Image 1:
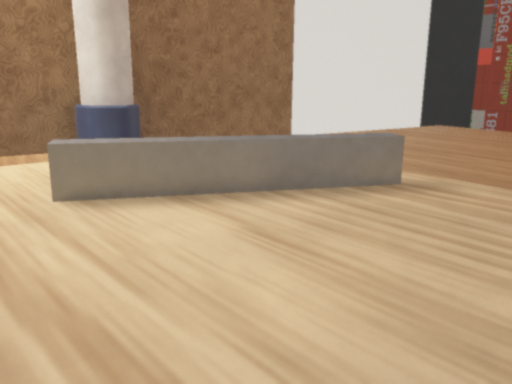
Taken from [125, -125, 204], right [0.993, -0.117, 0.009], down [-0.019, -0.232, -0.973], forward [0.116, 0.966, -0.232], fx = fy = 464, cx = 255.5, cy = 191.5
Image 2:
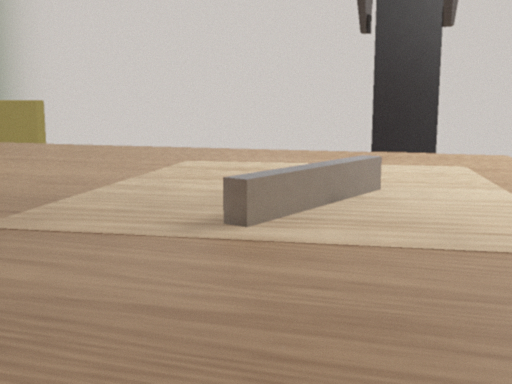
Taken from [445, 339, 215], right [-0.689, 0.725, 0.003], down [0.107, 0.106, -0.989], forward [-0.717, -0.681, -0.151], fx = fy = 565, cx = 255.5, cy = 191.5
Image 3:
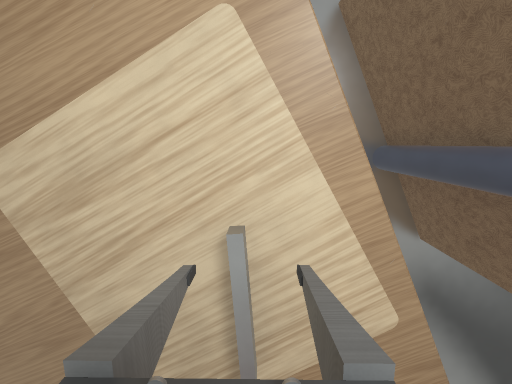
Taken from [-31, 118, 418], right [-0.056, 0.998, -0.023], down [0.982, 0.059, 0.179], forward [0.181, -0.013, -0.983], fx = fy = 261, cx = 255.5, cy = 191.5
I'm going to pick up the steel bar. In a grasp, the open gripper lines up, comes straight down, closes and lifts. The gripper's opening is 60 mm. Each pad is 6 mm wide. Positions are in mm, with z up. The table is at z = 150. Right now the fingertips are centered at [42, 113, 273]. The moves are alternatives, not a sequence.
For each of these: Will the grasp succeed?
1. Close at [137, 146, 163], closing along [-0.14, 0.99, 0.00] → No
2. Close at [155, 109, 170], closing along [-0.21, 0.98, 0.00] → Yes
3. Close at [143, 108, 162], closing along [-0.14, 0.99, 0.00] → Yes
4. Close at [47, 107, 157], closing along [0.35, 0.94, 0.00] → No
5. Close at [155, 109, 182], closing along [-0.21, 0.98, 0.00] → No
